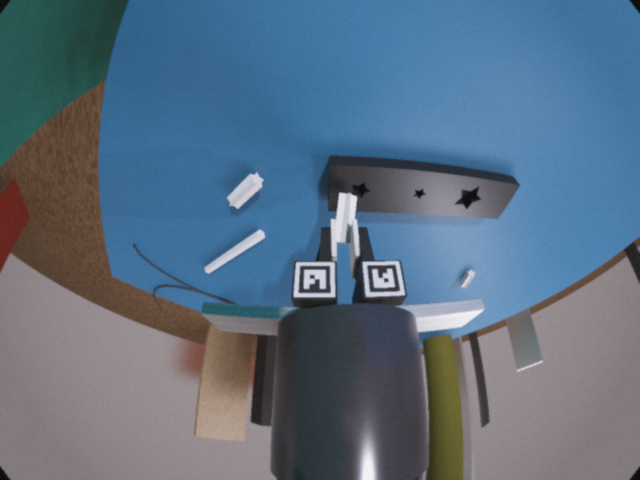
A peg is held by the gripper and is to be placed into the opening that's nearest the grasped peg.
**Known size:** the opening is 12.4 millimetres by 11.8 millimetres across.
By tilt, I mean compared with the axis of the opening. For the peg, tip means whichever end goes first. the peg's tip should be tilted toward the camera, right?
no

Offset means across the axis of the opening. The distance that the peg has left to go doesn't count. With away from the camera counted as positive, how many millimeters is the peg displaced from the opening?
-2 mm

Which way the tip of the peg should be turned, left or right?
It should be turned to the left.

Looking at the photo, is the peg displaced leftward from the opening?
Yes

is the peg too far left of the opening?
yes
